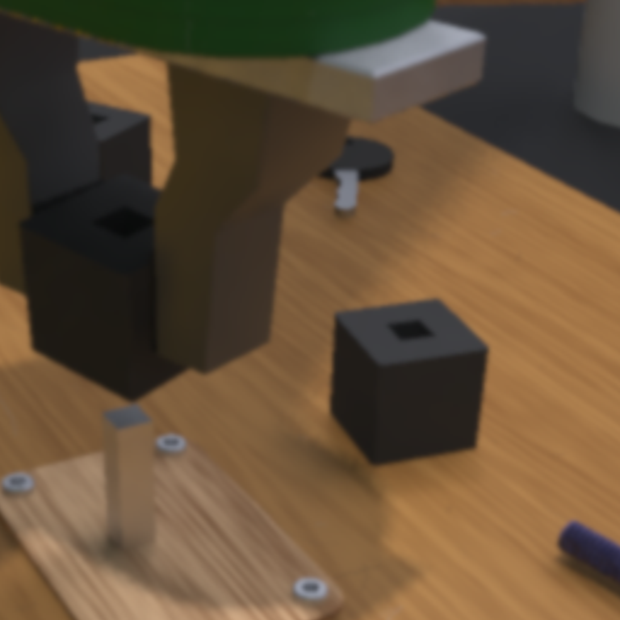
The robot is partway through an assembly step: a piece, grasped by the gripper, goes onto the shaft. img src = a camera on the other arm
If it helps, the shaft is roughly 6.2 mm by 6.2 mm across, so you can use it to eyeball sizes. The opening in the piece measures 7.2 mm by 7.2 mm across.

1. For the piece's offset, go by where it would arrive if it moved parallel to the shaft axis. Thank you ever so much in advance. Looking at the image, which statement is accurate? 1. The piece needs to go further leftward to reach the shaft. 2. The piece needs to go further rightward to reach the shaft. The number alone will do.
1
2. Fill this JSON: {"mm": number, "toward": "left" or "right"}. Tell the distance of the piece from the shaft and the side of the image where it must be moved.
{"mm": 1.0, "toward": "left"}
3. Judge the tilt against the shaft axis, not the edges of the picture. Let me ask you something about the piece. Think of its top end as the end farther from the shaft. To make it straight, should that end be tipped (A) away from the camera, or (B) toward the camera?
A
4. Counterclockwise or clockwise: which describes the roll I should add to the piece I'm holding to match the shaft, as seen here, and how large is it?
Clockwise, 21°.
